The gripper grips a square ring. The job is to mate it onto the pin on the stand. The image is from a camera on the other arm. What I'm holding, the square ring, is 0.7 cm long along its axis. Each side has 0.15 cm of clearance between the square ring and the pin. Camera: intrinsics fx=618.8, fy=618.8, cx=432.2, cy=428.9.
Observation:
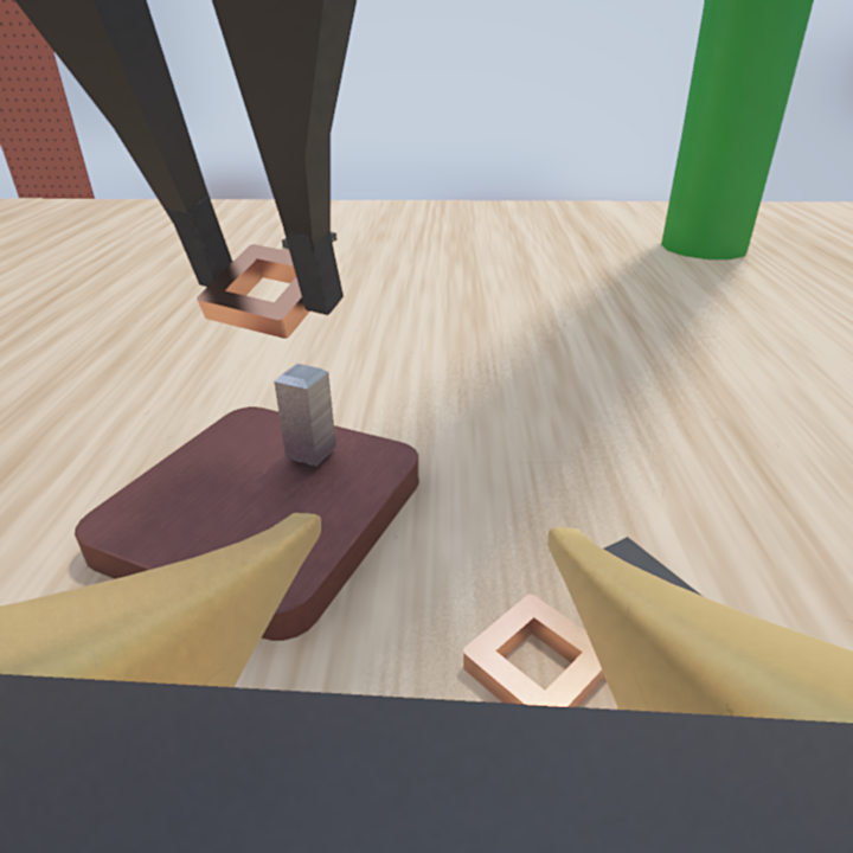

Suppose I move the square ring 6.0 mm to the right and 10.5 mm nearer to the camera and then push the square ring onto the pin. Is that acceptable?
Not yet. That move goes the wrong way. Tilt the square ring's top 8 deg to the right and 16 deg further from the camera, pivoting on its leading end. Shift the square ring 6.0 mm to the right and 10.5 mm further from the camera. Then push it straight on.
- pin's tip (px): [301, 371]
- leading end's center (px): [271, 299]
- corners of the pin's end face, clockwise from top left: [281, 374], [297, 363], [320, 367], [304, 379]
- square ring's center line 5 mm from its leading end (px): [267, 285]
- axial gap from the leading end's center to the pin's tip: 29.9 mm
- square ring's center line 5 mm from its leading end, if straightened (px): [269, 282]
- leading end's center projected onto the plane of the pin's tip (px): [284, 387]
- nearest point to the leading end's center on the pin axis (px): [289, 285]
